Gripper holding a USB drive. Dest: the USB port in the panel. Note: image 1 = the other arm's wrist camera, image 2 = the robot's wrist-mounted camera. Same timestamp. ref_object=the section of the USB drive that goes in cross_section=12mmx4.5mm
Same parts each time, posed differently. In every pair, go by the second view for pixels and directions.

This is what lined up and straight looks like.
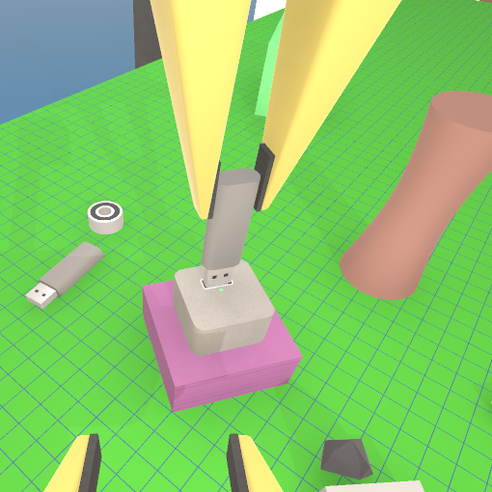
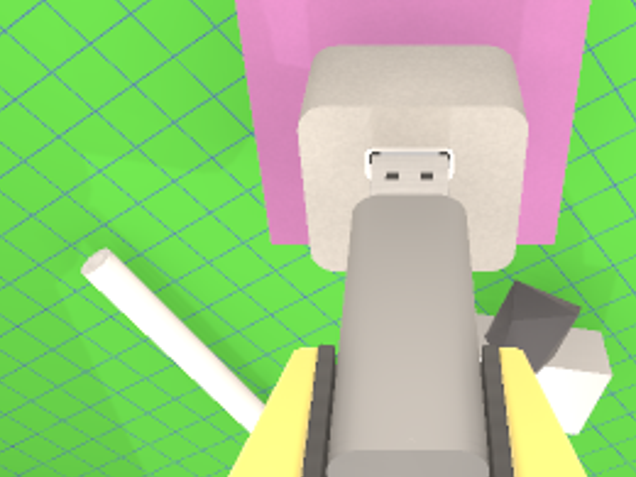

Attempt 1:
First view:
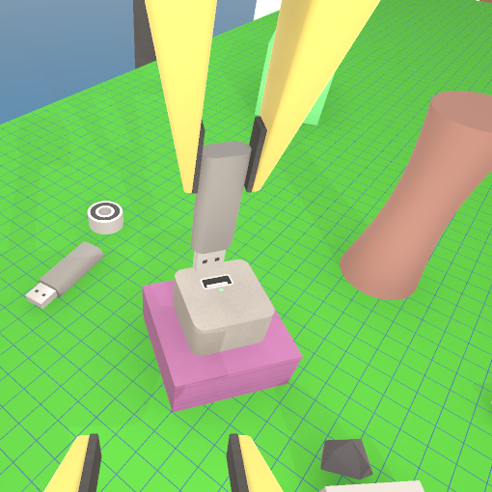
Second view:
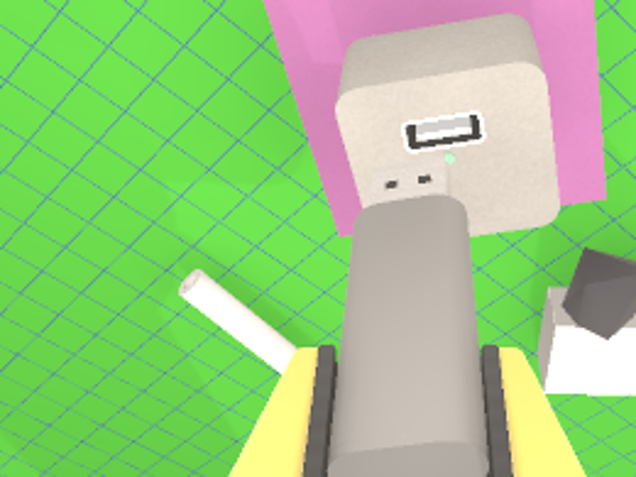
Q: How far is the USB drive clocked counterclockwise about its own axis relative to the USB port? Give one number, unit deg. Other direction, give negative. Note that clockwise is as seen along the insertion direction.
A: 1
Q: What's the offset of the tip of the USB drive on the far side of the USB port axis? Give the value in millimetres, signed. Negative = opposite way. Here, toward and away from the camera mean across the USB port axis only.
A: 0.6
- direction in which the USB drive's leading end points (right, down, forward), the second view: [0.01, -0.54, 0.84]

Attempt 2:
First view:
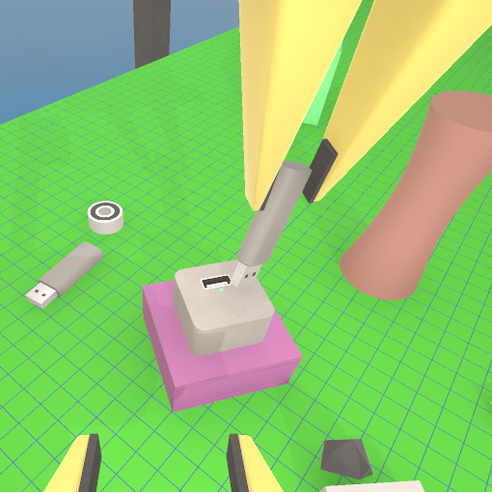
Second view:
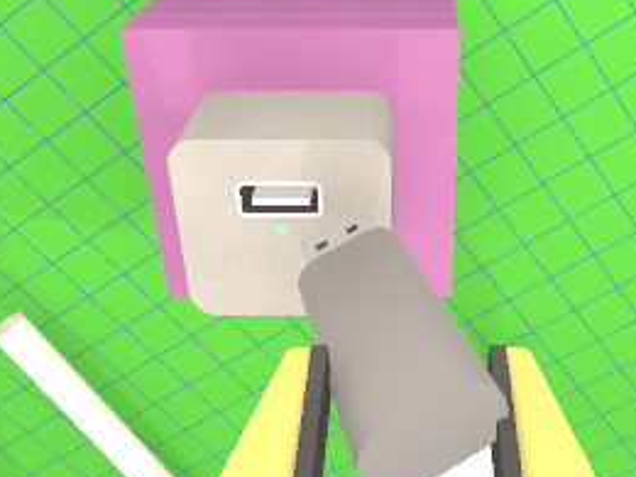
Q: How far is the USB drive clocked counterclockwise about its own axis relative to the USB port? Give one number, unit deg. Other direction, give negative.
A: 23
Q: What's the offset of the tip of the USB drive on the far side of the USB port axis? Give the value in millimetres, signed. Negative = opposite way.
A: 2.9
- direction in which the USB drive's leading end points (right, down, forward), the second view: [-0.29, -0.26, 0.92]
